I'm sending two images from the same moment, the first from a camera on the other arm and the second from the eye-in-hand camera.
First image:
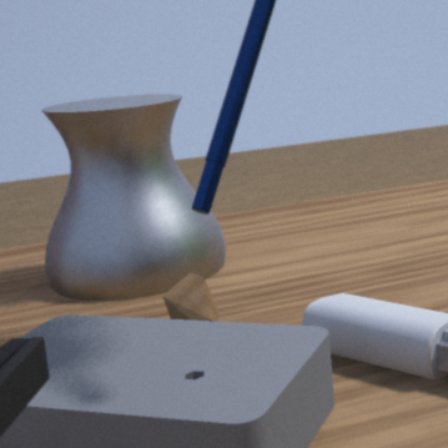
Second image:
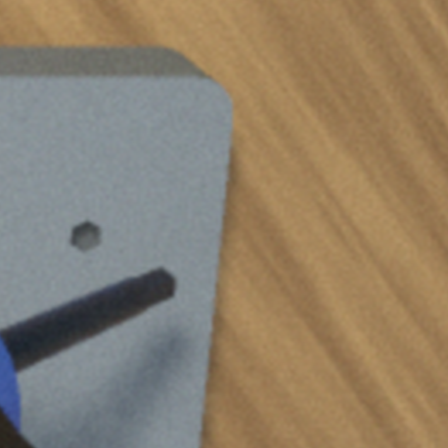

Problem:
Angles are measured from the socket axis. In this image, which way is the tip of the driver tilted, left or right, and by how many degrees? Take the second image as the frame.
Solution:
Right, 32 degrees
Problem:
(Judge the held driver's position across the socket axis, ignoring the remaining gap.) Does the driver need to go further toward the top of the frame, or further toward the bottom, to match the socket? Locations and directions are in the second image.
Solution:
Further toward the bottom
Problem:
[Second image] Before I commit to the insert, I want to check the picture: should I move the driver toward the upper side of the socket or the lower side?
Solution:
Move it toward the lower side in the picture.
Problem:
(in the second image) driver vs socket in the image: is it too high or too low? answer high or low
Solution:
high
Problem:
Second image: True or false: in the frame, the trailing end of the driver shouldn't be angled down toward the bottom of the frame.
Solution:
False
